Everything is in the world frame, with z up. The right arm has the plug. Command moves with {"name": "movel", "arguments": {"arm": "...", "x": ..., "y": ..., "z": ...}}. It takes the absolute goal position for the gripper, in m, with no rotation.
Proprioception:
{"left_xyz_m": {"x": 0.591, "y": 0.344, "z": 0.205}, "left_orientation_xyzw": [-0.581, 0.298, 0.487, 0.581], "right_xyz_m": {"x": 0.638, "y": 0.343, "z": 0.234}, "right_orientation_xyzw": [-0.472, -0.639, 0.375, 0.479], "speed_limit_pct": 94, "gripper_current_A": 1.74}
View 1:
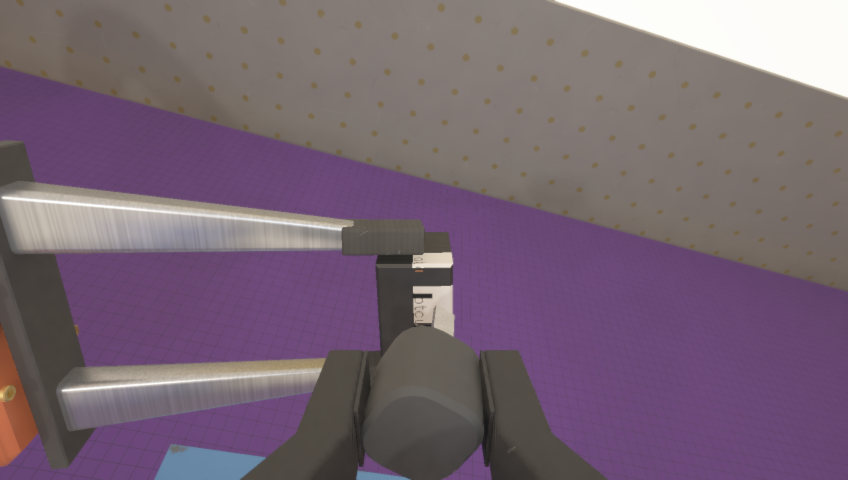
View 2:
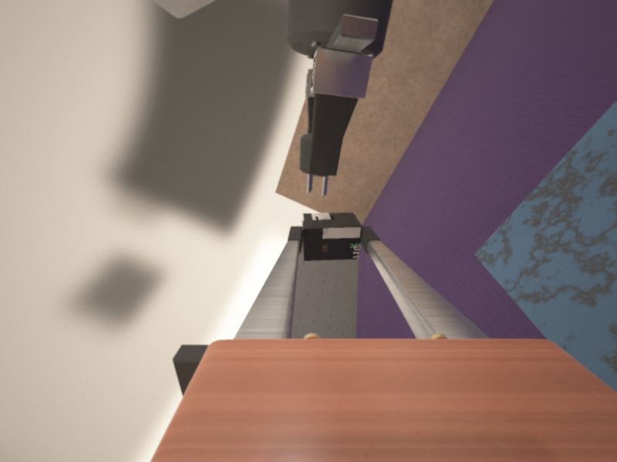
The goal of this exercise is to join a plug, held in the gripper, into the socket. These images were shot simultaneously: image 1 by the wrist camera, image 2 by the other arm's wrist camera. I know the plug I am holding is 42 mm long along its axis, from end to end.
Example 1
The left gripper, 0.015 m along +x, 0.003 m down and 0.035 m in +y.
{"name": "movel", "arguments": {"arm": "left", "x": 0.606, "y": 0.379, "z": 0.202}}
